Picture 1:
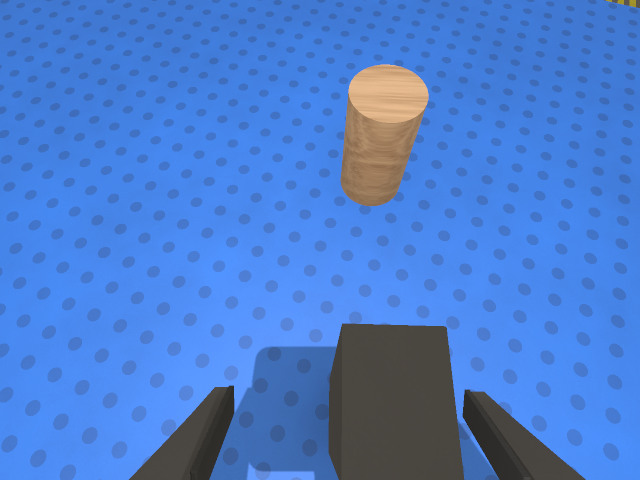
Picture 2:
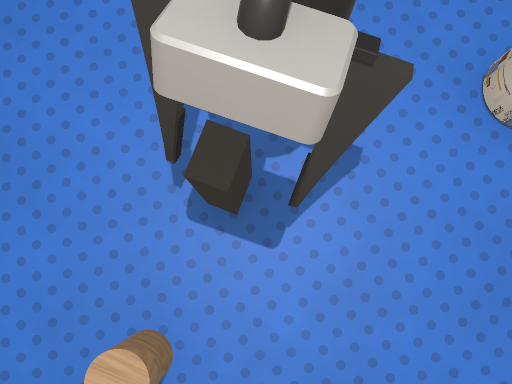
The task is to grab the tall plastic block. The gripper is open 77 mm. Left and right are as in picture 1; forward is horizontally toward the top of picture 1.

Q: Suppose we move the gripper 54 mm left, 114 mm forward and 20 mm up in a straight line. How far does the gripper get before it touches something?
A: About 42 mm
